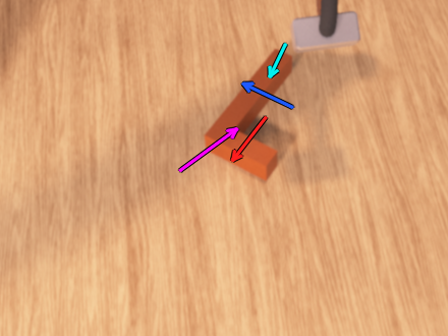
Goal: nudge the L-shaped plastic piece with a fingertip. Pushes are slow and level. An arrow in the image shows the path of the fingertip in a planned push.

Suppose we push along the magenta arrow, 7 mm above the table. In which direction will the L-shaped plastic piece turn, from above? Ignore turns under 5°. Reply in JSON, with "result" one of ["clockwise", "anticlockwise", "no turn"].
{"result": "no turn"}
